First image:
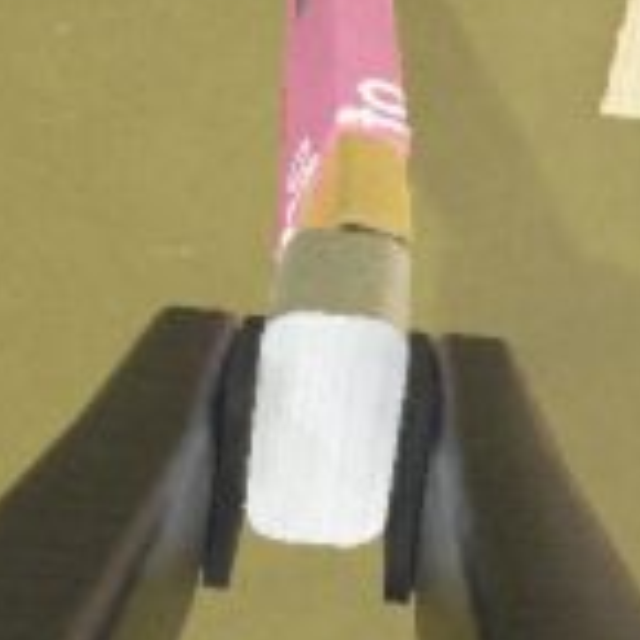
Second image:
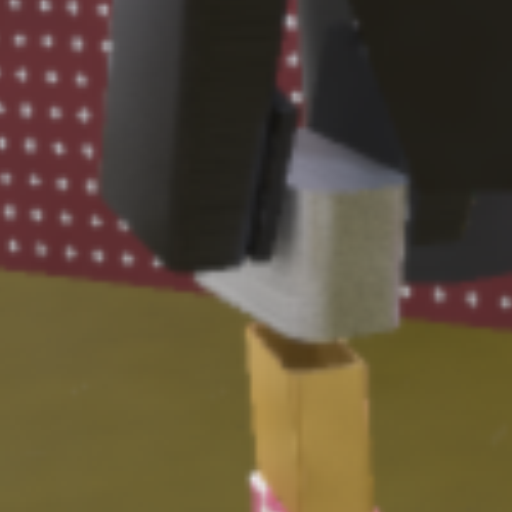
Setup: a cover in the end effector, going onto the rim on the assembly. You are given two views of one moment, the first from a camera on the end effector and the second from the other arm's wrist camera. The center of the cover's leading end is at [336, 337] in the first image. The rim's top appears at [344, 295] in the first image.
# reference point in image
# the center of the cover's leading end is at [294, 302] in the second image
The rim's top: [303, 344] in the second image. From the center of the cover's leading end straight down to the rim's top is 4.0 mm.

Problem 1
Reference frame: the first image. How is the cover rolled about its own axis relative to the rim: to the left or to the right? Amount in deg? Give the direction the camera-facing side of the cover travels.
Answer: Left, 15°
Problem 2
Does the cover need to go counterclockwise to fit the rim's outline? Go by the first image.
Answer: No
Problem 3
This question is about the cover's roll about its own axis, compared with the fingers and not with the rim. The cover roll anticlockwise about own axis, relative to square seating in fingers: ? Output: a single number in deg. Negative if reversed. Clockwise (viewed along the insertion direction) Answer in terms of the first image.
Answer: 0
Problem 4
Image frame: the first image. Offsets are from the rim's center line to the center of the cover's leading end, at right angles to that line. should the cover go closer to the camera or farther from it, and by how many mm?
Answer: closer to the camera, 2.3 mm
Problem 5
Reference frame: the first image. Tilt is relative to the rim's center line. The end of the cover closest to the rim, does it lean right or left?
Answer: It leans right.
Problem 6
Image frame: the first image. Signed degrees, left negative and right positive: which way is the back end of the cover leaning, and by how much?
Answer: -4°
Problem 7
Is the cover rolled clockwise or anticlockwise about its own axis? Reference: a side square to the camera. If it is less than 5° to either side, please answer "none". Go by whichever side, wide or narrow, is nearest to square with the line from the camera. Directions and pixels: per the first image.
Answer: none
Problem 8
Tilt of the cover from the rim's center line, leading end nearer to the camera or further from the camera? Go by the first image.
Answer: Further
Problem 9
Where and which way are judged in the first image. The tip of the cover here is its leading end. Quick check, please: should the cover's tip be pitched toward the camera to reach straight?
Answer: Yes
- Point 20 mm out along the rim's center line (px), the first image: [347, 427]
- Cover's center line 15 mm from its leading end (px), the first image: [326, 426]
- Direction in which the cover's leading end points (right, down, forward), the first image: [-0.03, -0.38, 0.93]
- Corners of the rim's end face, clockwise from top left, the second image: [243, 324], [315, 314], [367, 364], [290, 377]
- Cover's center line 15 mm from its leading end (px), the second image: [301, 167]
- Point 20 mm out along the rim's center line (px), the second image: [290, 161]
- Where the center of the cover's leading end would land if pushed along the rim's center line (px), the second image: [297, 338]
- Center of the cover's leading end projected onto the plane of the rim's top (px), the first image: [336, 313]
